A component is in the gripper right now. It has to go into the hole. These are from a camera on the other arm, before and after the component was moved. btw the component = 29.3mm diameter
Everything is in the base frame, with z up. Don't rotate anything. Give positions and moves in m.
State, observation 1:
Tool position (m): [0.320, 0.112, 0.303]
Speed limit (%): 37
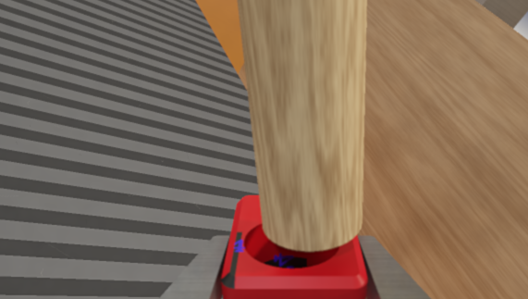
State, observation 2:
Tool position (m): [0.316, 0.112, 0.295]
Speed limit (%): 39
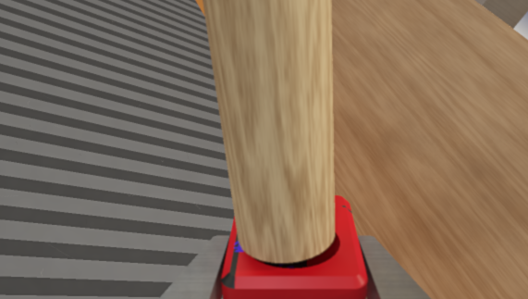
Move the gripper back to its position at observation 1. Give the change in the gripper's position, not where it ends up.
[0.004, 0.000, 0.008]
